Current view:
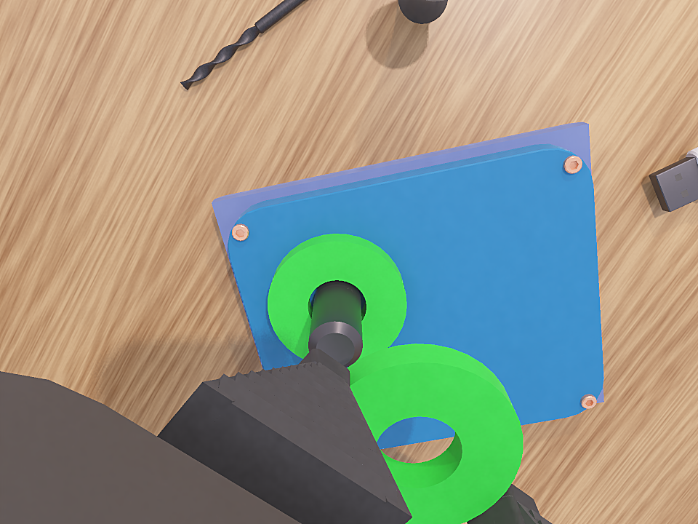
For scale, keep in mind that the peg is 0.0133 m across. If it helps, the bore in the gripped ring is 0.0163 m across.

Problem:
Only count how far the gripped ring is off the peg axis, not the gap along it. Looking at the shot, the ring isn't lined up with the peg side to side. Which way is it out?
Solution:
Right

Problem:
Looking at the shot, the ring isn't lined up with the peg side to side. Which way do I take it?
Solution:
Left

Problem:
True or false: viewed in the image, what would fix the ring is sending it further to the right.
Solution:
False

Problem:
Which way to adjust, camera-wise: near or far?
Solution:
Near.
